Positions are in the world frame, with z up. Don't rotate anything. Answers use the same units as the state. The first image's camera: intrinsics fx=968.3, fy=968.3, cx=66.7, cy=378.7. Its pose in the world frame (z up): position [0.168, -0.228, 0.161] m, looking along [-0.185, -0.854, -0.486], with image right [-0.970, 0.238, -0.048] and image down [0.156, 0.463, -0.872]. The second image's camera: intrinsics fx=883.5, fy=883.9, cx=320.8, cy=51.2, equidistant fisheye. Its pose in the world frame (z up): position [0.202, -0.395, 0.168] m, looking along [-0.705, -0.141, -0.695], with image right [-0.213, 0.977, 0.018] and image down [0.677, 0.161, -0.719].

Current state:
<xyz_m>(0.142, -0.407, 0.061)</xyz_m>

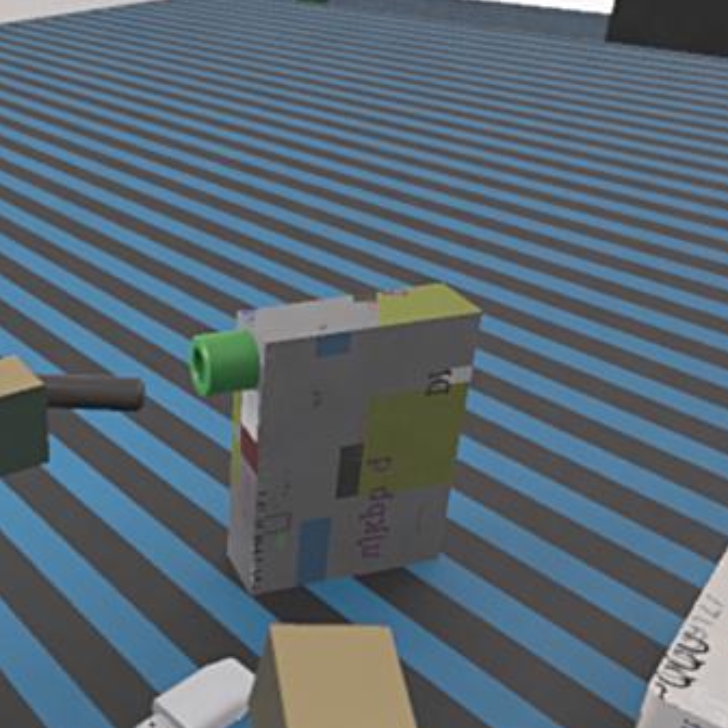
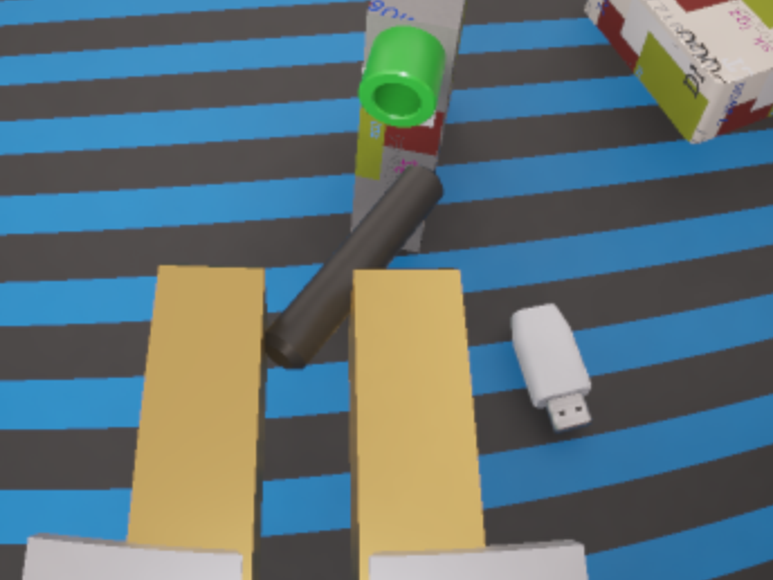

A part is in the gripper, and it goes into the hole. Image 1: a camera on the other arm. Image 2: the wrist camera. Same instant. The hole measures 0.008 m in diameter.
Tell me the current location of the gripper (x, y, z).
(0.142, -0.407, 0.061)
